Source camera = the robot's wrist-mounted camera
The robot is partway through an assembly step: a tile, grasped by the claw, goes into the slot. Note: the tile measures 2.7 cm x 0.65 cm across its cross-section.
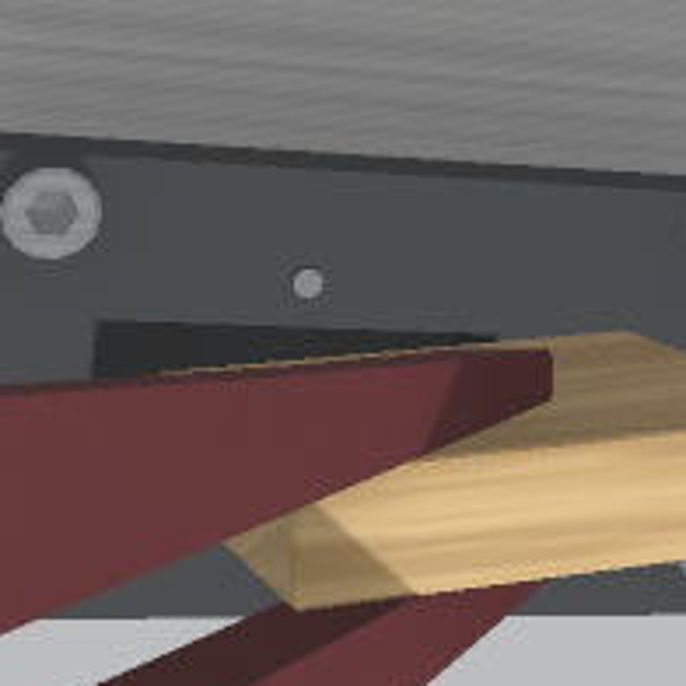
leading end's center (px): (403, 404)
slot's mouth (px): (299, 375)
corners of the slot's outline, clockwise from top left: (98, 319), (496, 334), (489, 428), (87, 420)
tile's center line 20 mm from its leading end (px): (491, 454)
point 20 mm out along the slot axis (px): (344, 386)
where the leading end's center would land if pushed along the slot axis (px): (298, 379)
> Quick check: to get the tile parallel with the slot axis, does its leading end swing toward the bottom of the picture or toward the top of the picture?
down
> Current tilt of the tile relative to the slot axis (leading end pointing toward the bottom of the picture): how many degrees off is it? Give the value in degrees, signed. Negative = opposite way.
-5
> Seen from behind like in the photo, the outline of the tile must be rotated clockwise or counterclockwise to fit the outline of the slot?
clockwise
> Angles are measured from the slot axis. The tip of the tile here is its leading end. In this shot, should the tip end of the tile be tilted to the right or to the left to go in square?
It should be tilted to the right.
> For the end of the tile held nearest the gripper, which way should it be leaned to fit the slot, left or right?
left
